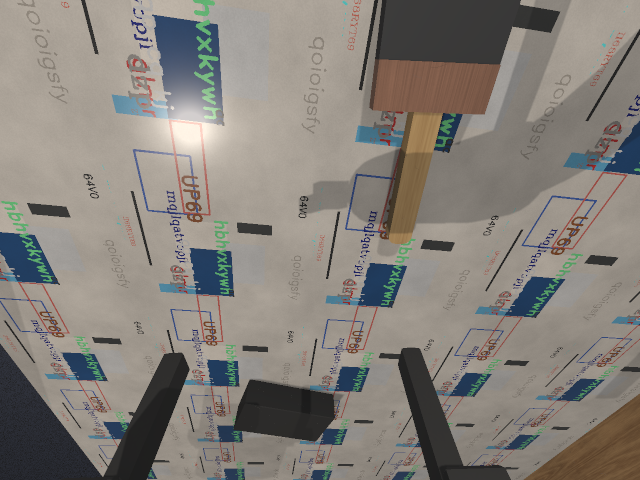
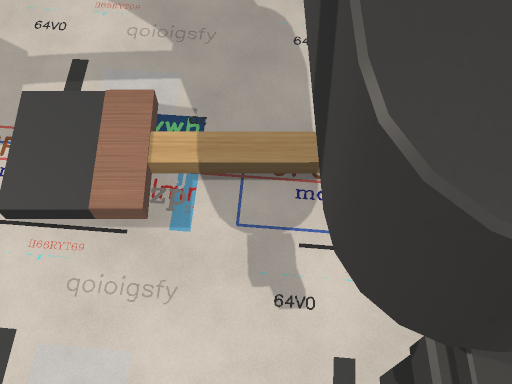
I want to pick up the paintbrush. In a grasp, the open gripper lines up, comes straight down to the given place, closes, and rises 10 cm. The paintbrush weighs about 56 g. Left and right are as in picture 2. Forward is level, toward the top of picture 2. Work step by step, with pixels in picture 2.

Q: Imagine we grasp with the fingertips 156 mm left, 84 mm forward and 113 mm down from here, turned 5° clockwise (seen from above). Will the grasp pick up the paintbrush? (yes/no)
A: Open fingertips: (3, 229) and (44, 70)
Their height above the table: 4 mm
Way in: clear.
The fingers overlap it by 8 mm from their tips.
Width at the pads: 68 mm
Once gripped, the pads press on it head-on.
Weight: about 56 g
Center of mass: (133, 152), 59 mm horizontally from the middle of where it's gripped
The pads can hold that.
Answer: yes
